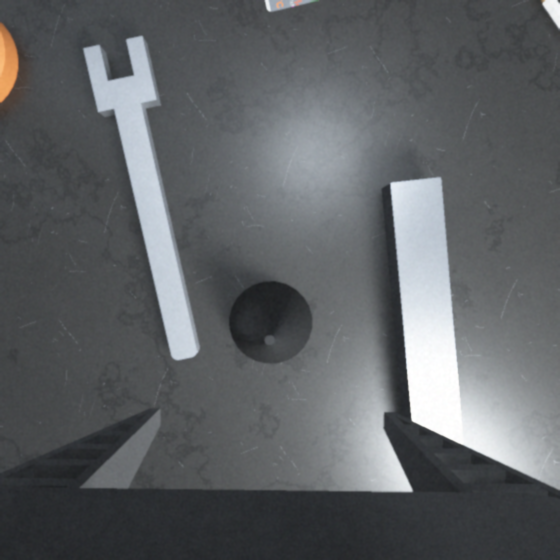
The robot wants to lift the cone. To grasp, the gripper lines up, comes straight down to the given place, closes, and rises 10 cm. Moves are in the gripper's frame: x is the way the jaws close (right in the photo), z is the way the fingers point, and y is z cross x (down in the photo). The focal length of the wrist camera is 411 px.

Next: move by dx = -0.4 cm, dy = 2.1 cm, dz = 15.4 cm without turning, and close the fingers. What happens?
The fingers miss it, and close on air.

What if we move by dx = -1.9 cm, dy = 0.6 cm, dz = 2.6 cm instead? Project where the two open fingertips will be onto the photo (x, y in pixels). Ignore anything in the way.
[135, 407] and [329, 409]

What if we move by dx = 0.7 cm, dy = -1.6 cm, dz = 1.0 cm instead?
[182, 372] and [394, 375]

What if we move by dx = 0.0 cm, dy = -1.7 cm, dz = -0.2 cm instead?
[158, 379] and [386, 383]
